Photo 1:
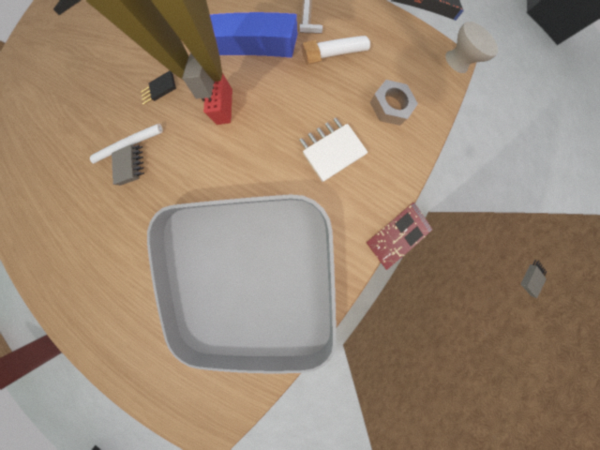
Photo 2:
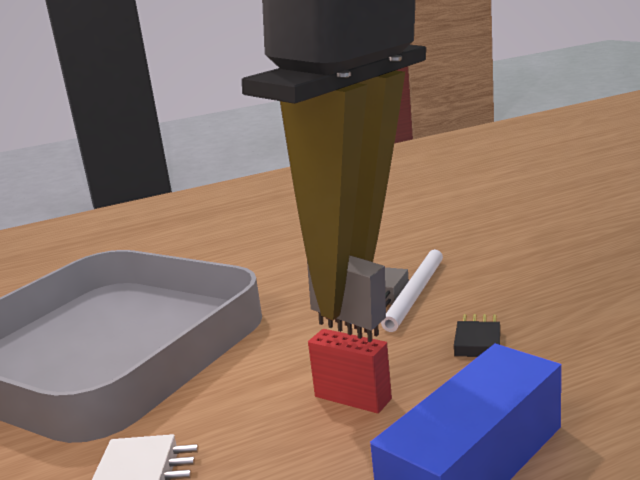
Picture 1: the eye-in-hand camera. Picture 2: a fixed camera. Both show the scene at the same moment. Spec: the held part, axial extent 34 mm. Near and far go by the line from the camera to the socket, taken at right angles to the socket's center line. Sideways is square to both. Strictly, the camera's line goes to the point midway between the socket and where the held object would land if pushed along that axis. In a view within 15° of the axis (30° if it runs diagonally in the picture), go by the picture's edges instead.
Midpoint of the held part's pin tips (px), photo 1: [210, 86]
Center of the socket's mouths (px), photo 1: [213, 91]
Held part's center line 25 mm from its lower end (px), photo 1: [200, 65]
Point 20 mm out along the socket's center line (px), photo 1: [203, 79]
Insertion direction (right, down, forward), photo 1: [0.02, -0.05, 1.00]
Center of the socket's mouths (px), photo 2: [346, 341]
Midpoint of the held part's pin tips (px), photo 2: [348, 329]
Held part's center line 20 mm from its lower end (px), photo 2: [346, 290]
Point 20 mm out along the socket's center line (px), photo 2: [342, 300]
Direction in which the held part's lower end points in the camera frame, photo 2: [0.06, 0.89, 0.46]
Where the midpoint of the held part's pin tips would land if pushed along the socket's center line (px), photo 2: [349, 342]
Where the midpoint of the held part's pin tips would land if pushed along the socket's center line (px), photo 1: [213, 90]
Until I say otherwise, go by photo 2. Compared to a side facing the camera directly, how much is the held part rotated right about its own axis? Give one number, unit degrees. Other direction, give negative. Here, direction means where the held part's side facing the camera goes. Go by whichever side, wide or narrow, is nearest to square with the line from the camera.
-36
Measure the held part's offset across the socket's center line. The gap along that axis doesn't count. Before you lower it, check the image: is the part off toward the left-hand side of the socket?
No
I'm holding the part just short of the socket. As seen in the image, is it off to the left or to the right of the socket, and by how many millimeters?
To the right, 1.2 mm
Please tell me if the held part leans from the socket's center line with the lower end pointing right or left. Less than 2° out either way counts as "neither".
Left
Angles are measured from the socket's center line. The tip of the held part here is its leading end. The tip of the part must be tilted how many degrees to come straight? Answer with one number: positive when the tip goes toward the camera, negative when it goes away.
+6°
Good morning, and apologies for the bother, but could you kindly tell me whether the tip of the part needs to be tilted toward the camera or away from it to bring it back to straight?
Toward
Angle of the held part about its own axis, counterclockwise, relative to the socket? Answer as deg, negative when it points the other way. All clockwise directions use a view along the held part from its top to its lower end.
-4
